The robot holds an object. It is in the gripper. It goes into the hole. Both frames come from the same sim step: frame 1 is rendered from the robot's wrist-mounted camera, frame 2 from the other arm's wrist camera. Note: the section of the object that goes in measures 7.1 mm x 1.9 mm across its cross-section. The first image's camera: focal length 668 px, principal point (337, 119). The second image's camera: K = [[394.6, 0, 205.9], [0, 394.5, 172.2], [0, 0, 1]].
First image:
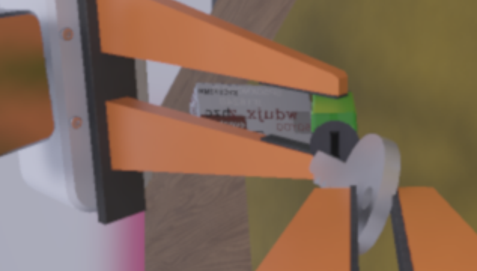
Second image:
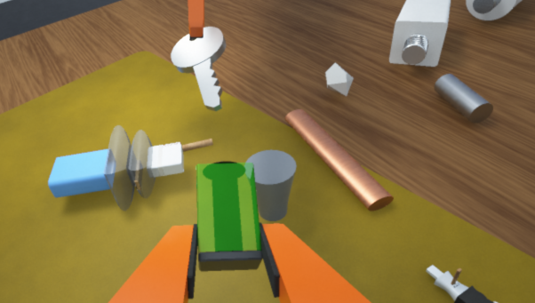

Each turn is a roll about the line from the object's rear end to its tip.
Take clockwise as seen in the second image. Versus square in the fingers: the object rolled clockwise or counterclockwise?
counterclockwise
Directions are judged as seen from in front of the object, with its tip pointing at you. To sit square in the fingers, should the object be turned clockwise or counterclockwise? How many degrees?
clockwise, 21°
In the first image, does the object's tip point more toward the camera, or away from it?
away
